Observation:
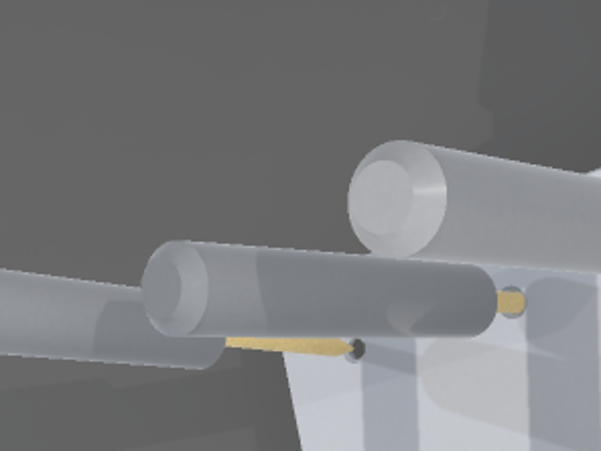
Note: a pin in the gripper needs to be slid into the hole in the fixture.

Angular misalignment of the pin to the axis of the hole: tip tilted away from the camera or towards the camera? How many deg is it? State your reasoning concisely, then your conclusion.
If it were straight, the pin would be seen about 38° from end-on
It's seen about 37° from end-on
Its back end leans 38 - 37 = 1° towards the camera, so its tip points away from the camera
Answer: away, 1 degree
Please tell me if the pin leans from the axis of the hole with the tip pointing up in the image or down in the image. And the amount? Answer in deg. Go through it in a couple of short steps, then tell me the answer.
Tip at (352, 348)
50 mm back along its center line: (133, 325)
If it were straight, that would be at (126, 350)
The difference has a component of 24.5 px up in the image
At about 7.22 px/mm, that's 24.5 / 7.22 = 3.4 mm
Its back end leans asin(3.4 / 50) = 4° that way, so its tip points down in the image
Answer: down, 4 degrees
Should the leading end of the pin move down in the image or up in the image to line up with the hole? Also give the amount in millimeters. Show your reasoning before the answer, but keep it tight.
Tip at (352, 348), hole at (353, 348)
Gap along the axis ≈ 0.2 mm
Pushed straight in, it lands at (353, 348)
Its miss has a component of 0.1 px down in the image
Scale that way ≈ 6.0 px/mm
Offset = 0.1 / 6.0 = 0.0 mm
Answer: 0.0 mm
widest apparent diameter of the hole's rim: 21 px
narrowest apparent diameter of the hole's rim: 17 px
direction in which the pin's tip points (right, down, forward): [0.76, 0.15, 0.64]
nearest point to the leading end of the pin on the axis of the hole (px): (352, 348)
